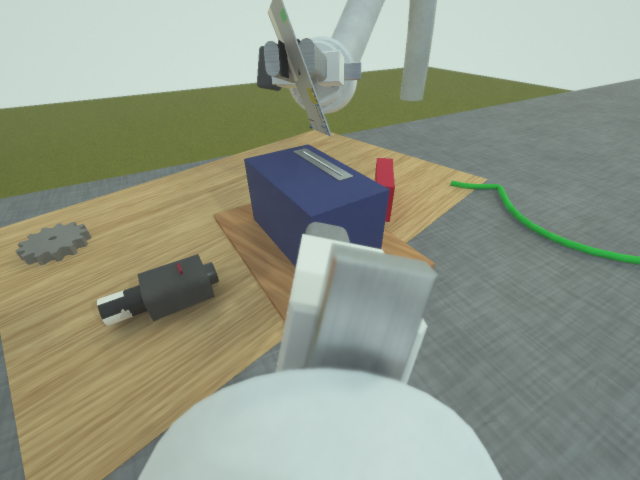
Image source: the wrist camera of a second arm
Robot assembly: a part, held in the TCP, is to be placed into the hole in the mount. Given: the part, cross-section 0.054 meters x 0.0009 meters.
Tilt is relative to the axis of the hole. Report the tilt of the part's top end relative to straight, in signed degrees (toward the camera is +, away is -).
-6°

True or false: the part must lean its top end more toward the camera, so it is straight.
True

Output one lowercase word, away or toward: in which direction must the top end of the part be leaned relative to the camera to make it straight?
toward

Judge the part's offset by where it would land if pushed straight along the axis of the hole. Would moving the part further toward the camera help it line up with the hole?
Yes

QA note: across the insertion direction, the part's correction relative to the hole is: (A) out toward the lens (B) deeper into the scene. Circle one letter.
A

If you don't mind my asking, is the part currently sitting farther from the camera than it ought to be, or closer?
farther

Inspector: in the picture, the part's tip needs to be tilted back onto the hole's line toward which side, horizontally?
Left

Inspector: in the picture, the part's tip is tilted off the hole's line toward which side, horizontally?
Right
